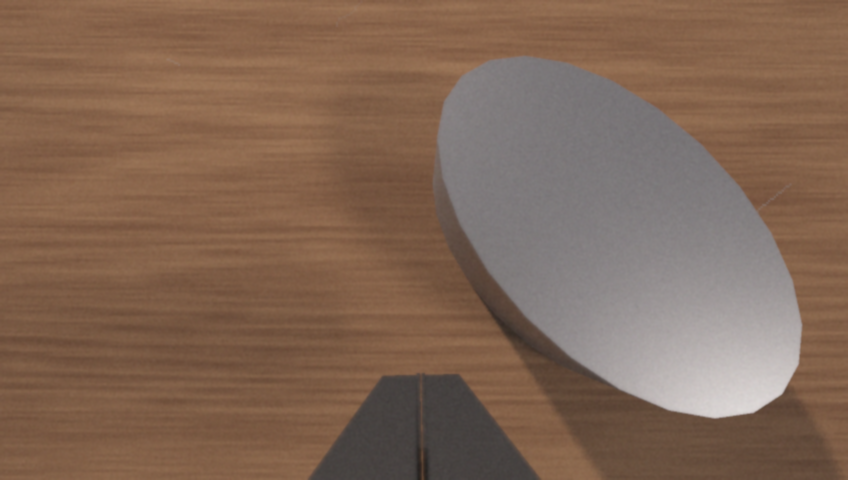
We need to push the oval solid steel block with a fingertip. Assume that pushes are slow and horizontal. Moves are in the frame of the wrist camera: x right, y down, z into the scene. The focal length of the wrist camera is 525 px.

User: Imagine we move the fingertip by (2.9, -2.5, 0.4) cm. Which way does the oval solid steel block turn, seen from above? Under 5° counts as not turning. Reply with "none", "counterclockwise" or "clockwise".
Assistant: none
